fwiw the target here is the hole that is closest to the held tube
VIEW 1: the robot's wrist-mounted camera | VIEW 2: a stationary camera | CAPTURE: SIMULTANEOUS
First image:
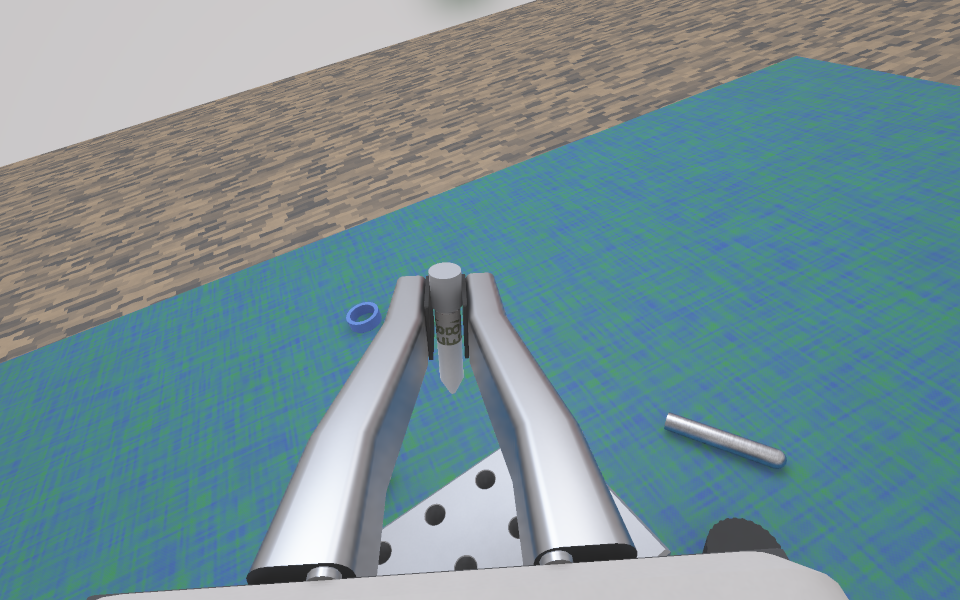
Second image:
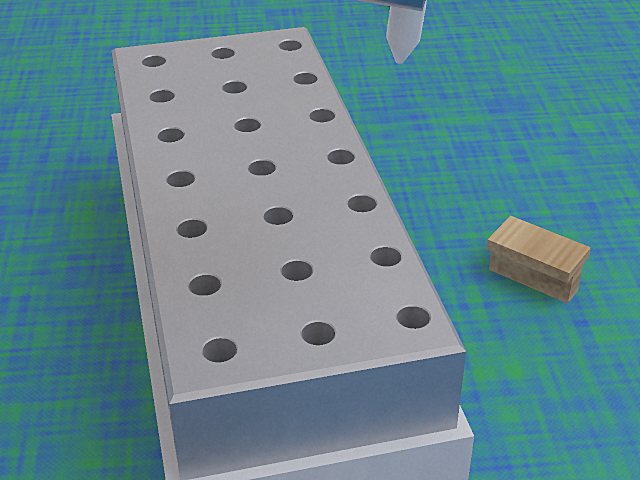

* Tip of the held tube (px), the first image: (452, 391)
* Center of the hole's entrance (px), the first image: (485, 479)
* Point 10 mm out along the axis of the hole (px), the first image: (481, 468)
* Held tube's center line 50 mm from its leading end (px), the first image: (445, 277)
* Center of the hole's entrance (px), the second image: (385, 255)
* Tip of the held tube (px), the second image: (399, 60)
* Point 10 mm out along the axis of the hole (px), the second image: (387, 229)
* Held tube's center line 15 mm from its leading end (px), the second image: (406, 13)
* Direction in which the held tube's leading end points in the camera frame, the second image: [-0.06, 0.63, 0.77]
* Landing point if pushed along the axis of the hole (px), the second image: (389, 254)
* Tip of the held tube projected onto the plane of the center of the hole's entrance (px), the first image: (483, 477)

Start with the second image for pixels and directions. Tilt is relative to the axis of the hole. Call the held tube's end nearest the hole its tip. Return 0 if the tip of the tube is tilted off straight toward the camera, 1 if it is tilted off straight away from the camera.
1

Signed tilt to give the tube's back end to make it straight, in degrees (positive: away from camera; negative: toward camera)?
+11°

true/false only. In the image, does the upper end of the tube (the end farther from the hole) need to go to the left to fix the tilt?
true

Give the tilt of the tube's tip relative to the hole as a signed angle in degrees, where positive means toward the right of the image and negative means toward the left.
-5°

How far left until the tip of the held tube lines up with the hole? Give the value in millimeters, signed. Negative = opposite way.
1

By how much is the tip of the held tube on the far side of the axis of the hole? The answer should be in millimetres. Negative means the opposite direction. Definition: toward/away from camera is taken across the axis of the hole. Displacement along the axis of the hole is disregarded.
1

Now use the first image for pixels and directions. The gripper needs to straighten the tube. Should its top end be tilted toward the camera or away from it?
toward

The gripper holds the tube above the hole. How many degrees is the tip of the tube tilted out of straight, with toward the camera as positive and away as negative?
+4°
